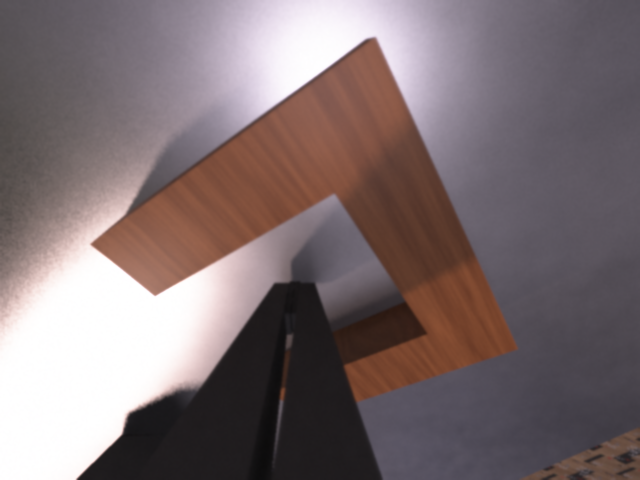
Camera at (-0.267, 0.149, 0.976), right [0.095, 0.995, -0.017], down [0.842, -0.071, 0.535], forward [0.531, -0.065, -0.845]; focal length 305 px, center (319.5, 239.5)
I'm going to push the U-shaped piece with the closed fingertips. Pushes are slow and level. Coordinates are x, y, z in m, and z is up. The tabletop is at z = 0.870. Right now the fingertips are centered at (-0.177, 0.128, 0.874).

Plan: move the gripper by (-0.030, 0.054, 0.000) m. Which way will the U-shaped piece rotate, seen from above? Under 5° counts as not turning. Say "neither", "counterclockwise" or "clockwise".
neither

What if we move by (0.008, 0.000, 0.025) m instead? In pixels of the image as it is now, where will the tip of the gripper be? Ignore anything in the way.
(292, 349)

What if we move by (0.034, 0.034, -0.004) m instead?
(373, 332)
